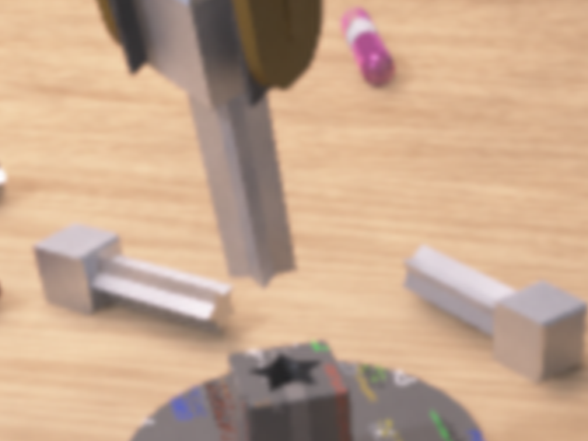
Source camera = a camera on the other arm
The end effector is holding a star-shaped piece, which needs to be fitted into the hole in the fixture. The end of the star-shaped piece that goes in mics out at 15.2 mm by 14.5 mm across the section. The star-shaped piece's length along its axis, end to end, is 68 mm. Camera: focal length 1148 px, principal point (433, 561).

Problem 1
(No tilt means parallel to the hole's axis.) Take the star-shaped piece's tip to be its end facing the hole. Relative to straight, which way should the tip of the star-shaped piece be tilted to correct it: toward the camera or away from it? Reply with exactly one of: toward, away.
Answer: toward
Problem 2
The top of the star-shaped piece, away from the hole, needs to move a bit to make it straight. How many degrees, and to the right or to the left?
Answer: 4.3° to the right
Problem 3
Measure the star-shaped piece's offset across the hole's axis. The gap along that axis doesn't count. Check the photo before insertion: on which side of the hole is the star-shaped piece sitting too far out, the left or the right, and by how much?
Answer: The left, 3 mm
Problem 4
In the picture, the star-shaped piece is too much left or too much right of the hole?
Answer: Too much left
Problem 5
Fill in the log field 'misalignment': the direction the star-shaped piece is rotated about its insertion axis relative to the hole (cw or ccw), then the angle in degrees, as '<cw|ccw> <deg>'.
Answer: ccw 25.4
